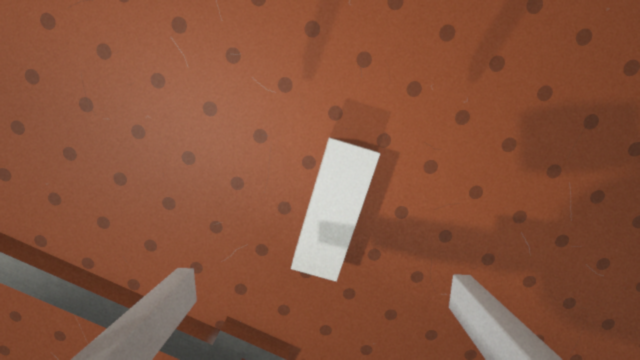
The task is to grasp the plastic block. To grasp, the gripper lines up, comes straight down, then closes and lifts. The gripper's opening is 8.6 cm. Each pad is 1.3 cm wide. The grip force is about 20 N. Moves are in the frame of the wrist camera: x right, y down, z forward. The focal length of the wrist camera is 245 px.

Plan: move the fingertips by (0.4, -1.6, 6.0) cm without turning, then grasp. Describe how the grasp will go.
The fingers miss it, and close on air.

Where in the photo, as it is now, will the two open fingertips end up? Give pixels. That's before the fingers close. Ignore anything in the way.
(255, 213) and (403, 216)
